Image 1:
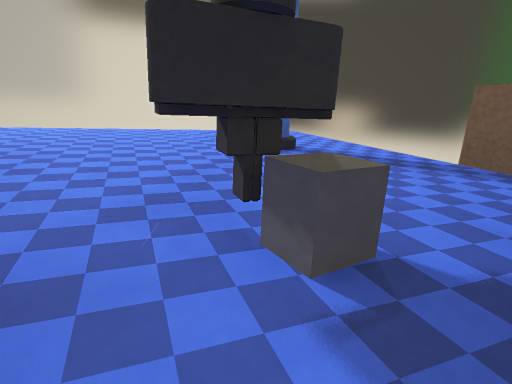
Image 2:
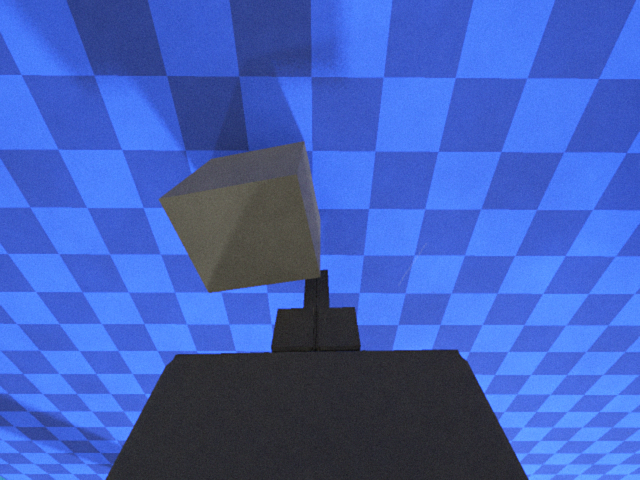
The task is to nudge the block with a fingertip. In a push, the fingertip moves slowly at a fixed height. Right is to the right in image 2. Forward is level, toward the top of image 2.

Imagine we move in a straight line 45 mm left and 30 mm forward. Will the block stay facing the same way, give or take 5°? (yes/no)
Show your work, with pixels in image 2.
The push goes from (317, 281) to (225, 234).
In image 2, it goes mostly left.
The center of mass is at (260, 211). Projected to the push's height, it's at (262, 205).
The push's line passes below the center of mass.
Pushing left, below the center of mass, turns it clockwise.
Answer: no

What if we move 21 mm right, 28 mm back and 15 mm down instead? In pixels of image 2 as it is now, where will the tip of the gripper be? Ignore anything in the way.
(350, 298)

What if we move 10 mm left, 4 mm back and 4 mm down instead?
(299, 282)
